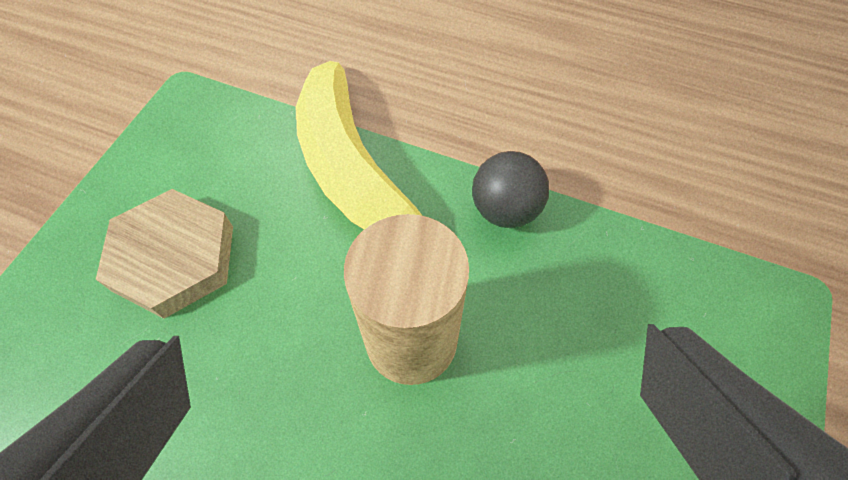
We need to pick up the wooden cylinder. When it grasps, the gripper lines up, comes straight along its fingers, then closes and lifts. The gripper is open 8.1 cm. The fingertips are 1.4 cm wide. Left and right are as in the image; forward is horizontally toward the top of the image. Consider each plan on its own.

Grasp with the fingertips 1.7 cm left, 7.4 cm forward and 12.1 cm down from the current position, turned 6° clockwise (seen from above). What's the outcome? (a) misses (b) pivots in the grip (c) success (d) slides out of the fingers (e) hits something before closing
c

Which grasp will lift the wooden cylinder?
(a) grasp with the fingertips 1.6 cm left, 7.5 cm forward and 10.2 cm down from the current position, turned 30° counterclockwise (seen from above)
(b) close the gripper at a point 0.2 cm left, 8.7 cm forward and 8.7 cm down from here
(a)

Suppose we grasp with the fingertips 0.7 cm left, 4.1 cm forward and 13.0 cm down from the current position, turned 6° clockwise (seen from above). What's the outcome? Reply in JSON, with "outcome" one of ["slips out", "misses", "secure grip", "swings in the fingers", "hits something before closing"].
{"outcome": "slips out"}

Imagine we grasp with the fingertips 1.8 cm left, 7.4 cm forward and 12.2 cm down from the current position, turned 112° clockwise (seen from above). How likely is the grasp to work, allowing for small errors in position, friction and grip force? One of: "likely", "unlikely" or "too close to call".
too close to call

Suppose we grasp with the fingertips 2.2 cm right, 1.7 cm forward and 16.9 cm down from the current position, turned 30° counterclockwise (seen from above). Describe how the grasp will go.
The fingers miss it, and close on air.

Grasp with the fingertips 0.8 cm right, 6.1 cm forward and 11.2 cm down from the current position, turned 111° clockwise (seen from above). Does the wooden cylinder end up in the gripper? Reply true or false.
true

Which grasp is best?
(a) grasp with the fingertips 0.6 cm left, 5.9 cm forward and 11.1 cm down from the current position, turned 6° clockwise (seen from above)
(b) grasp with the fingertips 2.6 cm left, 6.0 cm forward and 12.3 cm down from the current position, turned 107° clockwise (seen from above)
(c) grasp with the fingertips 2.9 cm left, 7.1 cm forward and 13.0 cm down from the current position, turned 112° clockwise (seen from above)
(a)

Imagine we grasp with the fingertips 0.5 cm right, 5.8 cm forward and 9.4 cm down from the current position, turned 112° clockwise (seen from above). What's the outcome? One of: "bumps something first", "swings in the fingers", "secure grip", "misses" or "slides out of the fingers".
secure grip
